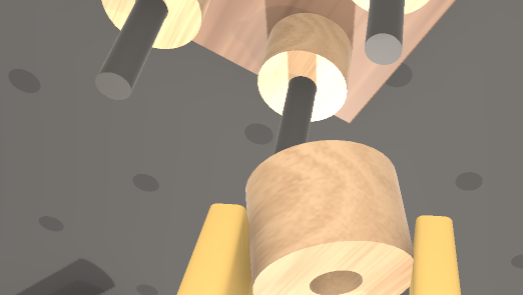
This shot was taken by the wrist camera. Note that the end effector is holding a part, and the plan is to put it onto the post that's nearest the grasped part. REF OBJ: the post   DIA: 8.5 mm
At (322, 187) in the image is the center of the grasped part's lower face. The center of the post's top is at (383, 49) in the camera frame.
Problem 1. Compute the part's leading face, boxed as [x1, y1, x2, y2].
[245, 138, 396, 227]
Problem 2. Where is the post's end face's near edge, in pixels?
(385, 33)
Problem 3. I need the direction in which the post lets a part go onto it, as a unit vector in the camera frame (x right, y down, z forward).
[0.05, -0.77, 0.64]
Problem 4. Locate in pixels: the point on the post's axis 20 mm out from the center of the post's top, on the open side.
(378, 108)
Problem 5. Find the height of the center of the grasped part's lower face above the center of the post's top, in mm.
44.2 mm
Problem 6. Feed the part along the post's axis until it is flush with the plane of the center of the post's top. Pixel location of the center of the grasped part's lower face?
(343, 41)
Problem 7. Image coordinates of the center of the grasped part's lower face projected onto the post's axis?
(371, 195)
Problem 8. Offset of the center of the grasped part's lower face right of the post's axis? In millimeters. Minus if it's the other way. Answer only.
-9.0
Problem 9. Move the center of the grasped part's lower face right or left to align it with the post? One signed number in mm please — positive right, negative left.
9.0
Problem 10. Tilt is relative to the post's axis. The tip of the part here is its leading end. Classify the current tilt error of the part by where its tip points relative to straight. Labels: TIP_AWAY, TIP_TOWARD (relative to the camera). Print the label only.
TIP_TOWARD
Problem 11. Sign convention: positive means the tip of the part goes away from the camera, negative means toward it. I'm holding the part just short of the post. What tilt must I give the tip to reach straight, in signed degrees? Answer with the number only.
7
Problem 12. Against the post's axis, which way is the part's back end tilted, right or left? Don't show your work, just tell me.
Right
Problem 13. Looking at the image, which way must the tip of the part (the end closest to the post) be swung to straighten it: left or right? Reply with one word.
right
